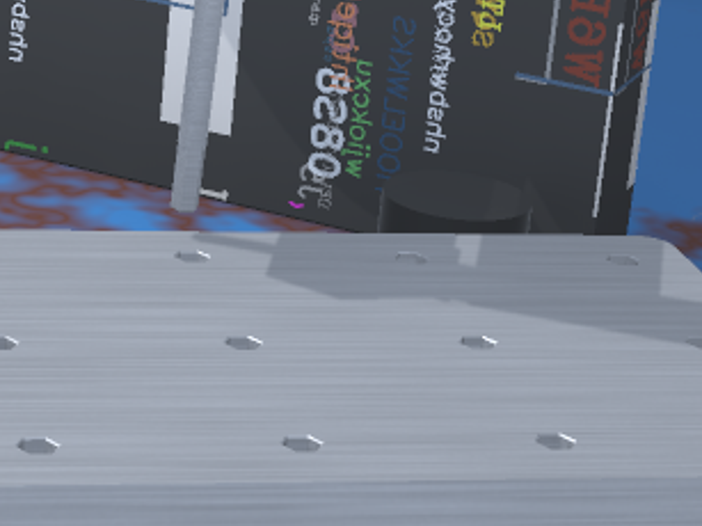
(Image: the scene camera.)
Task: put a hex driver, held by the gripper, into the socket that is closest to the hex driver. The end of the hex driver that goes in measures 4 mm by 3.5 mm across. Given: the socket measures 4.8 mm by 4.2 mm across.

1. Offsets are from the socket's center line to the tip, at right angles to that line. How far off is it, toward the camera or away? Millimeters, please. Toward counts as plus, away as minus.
-8.6 mm

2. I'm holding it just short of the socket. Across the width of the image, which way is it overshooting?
To the left.

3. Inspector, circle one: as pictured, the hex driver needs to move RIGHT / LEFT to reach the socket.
Right

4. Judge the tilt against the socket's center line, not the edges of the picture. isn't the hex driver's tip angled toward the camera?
no

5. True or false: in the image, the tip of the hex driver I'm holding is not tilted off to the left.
False

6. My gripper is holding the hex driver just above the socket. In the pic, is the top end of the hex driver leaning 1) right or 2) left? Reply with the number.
1

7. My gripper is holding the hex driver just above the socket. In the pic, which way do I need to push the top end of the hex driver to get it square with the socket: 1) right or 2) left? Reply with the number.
2
